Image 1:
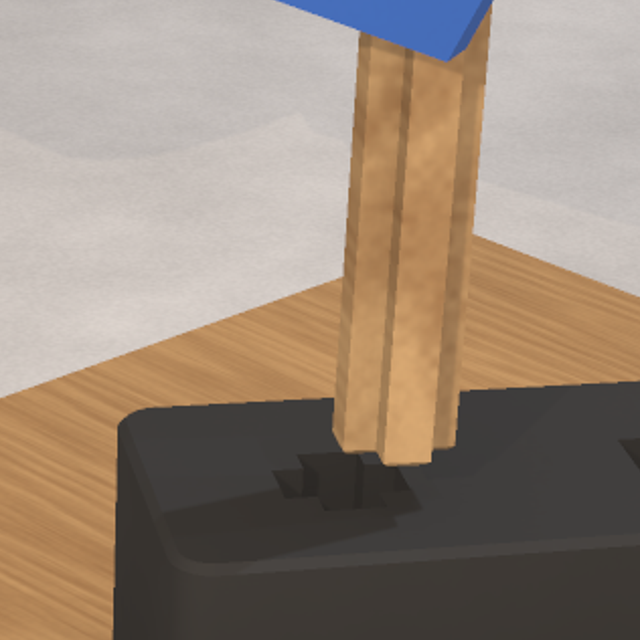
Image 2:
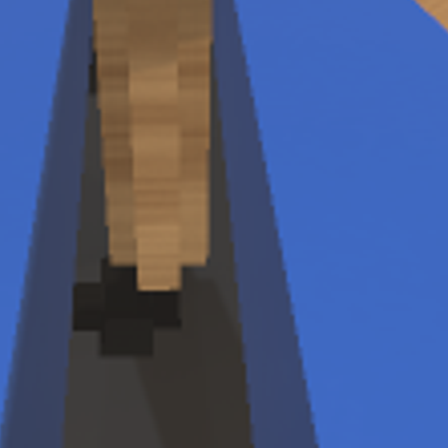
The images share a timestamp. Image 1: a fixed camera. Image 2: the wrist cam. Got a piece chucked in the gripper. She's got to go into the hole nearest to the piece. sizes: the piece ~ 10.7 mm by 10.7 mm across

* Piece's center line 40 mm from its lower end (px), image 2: (152, 16)
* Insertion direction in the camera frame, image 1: [-0.09, 0.92, 0.39]
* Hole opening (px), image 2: (126, 305)
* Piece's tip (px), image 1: (393, 443)
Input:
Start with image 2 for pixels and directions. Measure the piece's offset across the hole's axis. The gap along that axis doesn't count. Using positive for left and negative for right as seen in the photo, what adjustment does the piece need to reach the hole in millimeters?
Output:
+4 mm
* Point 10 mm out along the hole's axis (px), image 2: (124, 259)
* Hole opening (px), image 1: (341, 480)
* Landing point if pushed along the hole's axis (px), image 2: (158, 273)
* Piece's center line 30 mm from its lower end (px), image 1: (416, 142)
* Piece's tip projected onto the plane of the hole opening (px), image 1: (389, 495)
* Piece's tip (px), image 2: (158, 248)
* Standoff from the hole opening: 6 mm
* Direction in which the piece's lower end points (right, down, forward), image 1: [-0.10, 0.92, 0.38]
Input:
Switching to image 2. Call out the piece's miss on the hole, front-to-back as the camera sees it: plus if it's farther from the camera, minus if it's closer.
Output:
+4 mm
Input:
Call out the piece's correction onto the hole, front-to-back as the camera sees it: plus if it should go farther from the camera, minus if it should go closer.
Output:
-4 mm
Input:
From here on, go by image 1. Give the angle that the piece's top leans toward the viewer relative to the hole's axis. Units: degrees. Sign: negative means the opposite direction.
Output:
-1
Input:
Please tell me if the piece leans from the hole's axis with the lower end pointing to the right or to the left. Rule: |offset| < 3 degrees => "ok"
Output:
ok
